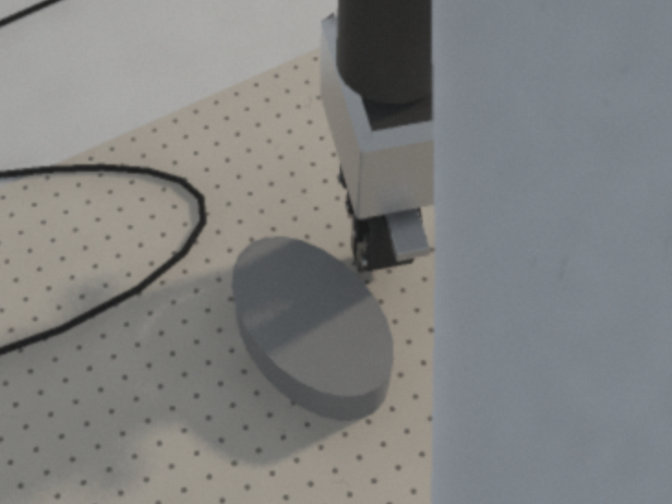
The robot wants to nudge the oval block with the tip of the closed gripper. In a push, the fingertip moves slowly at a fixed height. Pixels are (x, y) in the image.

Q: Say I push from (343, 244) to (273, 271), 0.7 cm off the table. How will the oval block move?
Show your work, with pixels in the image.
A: In the image, it goes mostly left.
The center of mass is at (311, 326). Projected to the push's height, it's at (311, 333).
The push's line passes above the center of mass.
Pushing left, above the center of mass, turns it counterclockwise.
Answer: It slides, and turns counterclockwise by about 25° (seen from above).
